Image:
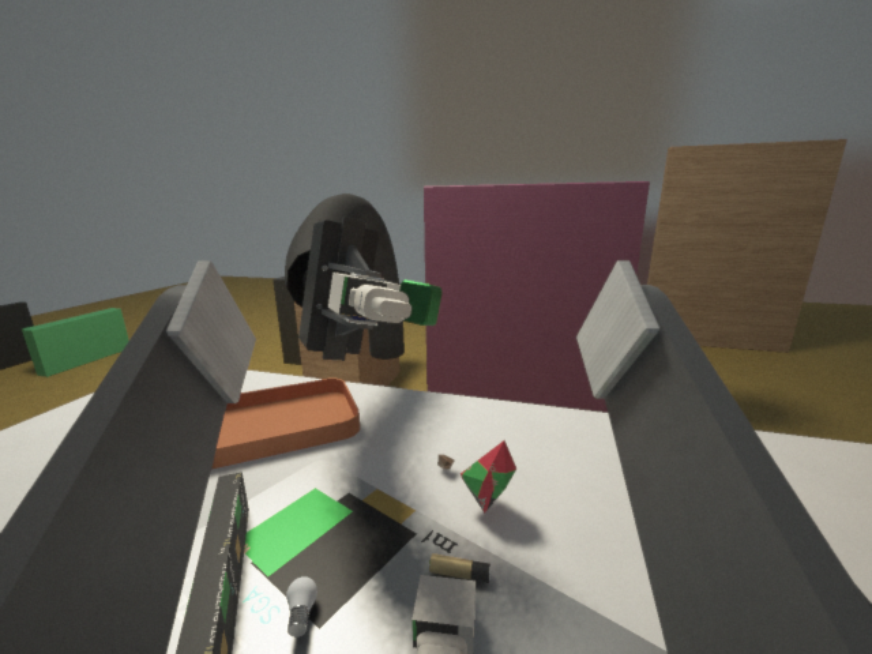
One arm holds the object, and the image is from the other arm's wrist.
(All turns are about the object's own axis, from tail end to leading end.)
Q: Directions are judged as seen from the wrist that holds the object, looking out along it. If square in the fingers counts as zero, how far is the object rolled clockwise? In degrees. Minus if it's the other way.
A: 0
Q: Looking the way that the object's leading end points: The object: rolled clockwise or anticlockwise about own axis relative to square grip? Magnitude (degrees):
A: 0°
